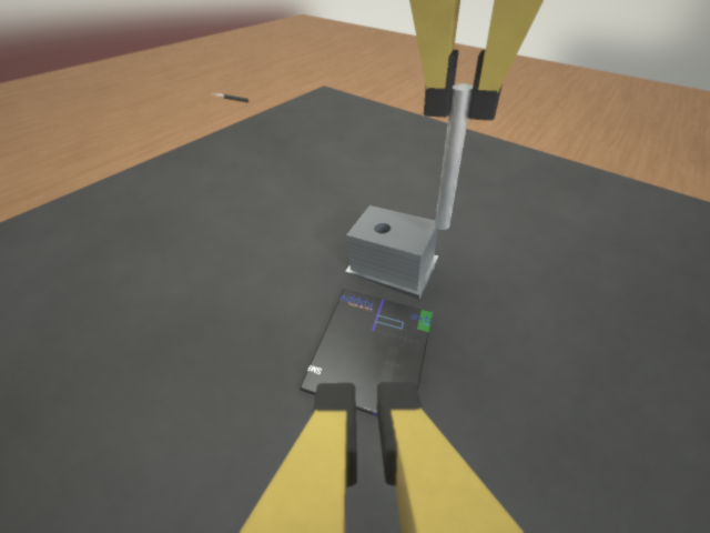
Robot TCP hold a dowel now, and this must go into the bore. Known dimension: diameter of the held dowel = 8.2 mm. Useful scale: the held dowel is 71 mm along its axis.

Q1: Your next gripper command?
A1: Move the dowel 34.6 mm left and 4.9 mm to the far side. Then push it straight in.
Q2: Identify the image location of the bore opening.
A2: (382, 228)
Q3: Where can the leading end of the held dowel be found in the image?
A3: (442, 225)
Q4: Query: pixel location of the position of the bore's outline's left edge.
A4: (373, 227)
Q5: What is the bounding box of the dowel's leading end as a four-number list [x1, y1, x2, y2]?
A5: [434, 220, 449, 229]
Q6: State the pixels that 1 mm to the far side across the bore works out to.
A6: 1.0
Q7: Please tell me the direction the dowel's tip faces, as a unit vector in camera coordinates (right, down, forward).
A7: [0.07, 0.70, 0.71]
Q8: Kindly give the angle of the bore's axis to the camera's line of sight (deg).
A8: 51.5°
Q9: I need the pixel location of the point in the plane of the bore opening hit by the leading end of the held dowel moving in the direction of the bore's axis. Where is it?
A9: (440, 236)
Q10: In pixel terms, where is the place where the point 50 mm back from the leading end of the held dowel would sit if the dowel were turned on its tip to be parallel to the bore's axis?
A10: (455, 138)
